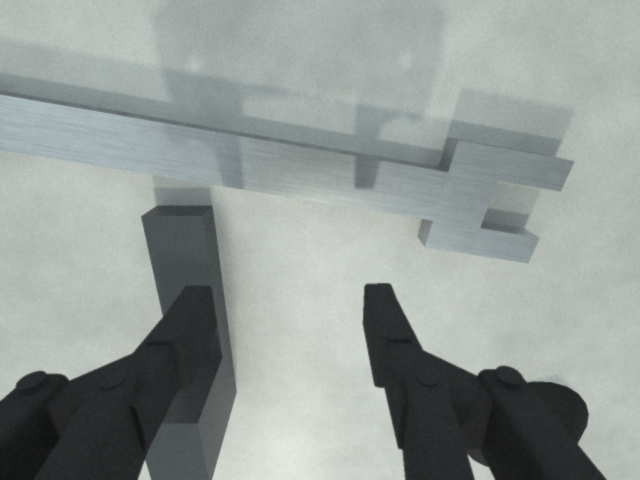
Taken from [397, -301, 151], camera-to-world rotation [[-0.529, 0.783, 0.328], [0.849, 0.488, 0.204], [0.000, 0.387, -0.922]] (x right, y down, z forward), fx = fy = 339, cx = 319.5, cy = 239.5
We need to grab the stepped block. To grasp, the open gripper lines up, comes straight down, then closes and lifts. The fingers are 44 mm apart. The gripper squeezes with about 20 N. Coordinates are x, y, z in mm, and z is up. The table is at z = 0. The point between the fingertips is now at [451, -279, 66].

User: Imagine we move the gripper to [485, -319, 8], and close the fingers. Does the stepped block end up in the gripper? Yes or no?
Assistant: Yes
